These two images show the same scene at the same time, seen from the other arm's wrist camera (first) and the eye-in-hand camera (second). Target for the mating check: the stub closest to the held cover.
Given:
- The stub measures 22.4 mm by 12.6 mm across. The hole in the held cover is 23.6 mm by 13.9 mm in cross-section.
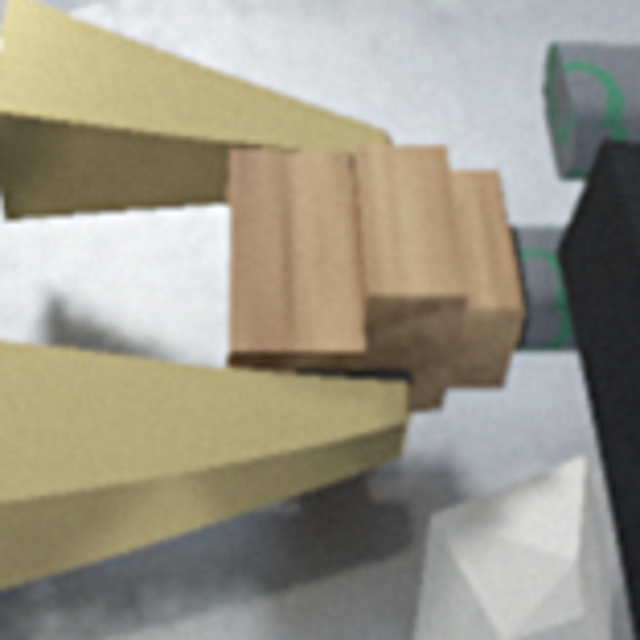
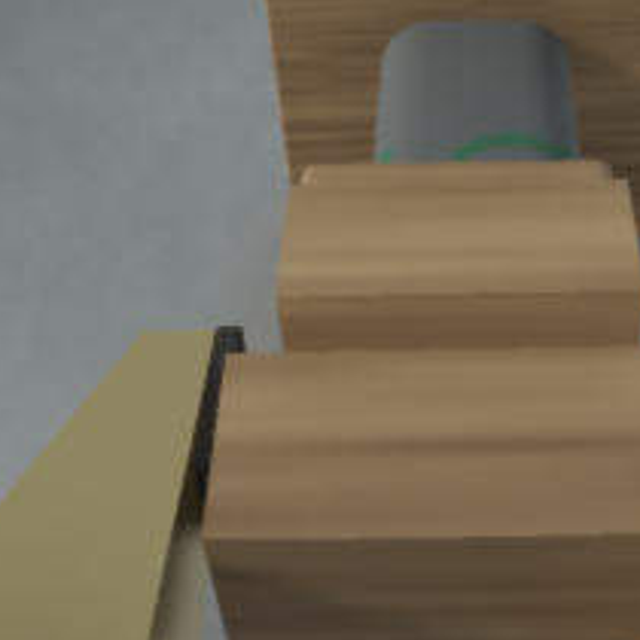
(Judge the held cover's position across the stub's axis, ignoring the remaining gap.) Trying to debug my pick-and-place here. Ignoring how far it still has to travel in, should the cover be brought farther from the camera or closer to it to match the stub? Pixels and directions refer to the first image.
Closer
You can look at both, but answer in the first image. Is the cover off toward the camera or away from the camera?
away from the camera
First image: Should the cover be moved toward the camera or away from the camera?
toward the camera
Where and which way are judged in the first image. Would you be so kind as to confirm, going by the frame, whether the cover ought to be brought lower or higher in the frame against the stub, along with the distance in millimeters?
Lower, 1.6 mm
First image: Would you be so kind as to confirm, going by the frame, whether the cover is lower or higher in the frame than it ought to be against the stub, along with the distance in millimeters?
Higher, 1.6 mm
